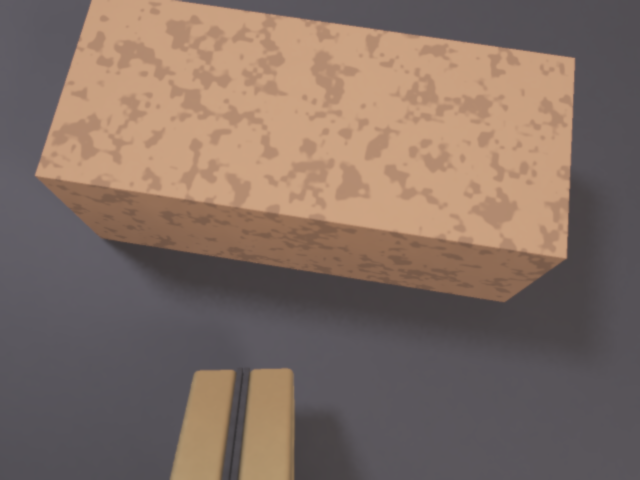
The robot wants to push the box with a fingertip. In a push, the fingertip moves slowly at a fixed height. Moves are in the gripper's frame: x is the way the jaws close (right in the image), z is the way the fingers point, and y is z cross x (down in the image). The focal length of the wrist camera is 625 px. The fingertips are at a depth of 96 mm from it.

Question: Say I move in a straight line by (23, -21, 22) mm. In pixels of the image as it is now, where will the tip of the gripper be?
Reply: (381, 202)

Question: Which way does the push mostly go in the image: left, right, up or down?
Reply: up

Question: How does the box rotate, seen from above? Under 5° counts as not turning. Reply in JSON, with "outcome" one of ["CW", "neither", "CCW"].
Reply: {"outcome": "CCW"}

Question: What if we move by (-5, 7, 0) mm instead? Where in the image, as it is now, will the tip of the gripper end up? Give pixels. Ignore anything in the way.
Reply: (217, 425)

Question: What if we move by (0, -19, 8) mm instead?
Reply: (241, 255)

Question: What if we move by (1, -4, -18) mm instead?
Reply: (240, 462)

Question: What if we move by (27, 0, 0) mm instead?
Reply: (423, 385)
